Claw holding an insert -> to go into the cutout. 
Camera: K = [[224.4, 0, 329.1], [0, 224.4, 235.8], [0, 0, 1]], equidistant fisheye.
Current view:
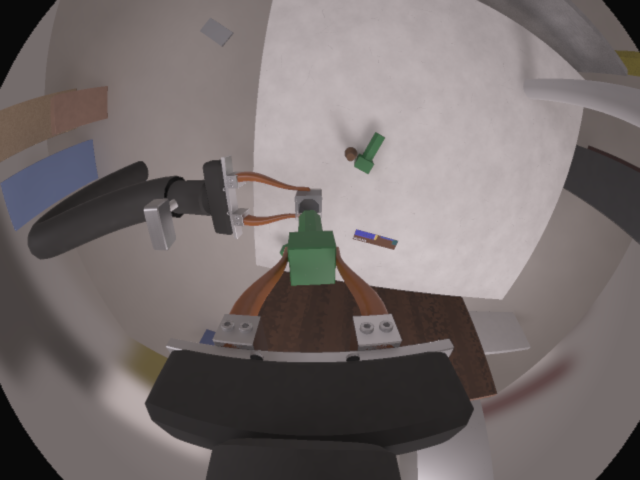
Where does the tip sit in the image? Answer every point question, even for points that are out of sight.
(309, 219)

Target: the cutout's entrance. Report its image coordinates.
(308, 208)

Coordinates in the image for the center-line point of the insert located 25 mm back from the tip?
(310, 231)

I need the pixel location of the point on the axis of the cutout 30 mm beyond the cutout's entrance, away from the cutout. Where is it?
(307, 219)

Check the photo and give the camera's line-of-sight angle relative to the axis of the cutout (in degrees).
23

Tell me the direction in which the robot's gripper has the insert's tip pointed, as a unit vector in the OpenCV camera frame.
[-0.10, -0.48, 0.87]

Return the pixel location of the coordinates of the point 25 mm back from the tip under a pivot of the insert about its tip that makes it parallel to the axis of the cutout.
(308, 231)

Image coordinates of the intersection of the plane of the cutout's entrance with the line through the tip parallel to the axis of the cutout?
(310, 208)

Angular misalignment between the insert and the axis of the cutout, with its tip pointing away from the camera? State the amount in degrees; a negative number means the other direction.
1

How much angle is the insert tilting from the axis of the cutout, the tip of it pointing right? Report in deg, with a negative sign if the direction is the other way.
-3

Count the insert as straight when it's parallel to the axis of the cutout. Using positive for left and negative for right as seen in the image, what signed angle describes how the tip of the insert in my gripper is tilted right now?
3°
